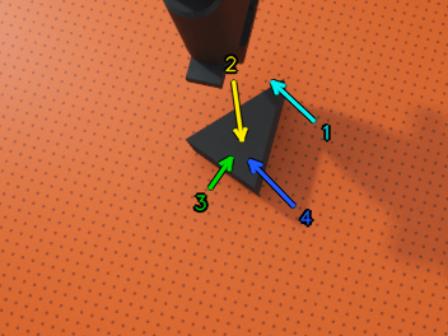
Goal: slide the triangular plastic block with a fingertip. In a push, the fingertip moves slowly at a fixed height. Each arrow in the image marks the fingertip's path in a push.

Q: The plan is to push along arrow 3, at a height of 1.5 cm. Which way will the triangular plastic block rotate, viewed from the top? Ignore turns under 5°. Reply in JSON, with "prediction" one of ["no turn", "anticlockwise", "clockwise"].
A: {"prediction": "no turn"}

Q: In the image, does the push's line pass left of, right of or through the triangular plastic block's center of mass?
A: Through it

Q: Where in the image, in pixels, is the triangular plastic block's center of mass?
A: (244, 140)

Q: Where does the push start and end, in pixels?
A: From (210, 187) to (230, 158)
